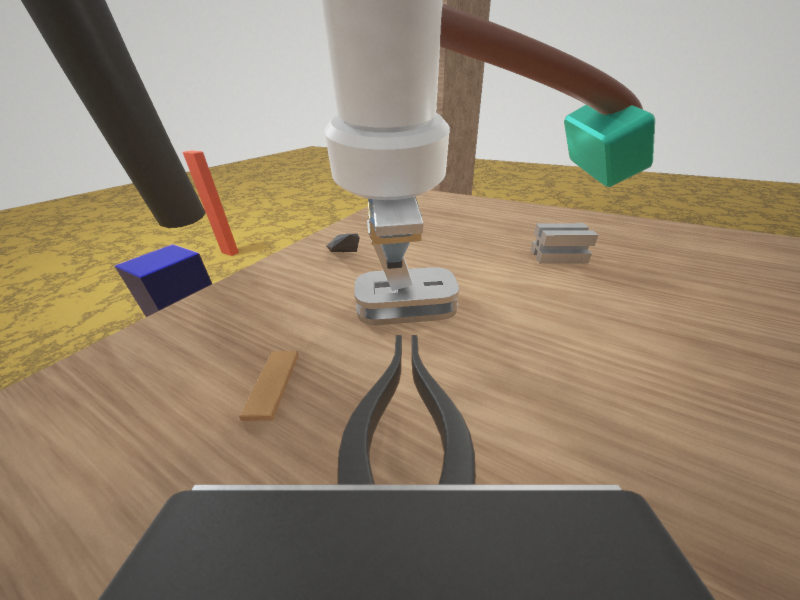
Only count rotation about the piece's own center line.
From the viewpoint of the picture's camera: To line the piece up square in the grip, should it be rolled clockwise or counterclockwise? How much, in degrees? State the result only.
Clockwise, 0.7°
